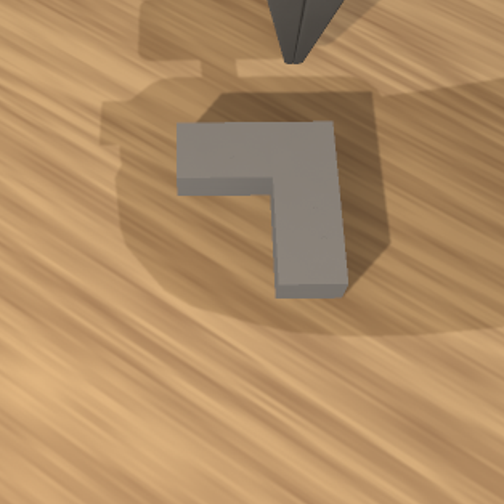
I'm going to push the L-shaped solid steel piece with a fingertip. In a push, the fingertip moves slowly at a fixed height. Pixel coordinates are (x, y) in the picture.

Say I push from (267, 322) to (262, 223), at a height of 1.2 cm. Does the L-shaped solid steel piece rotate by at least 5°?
No
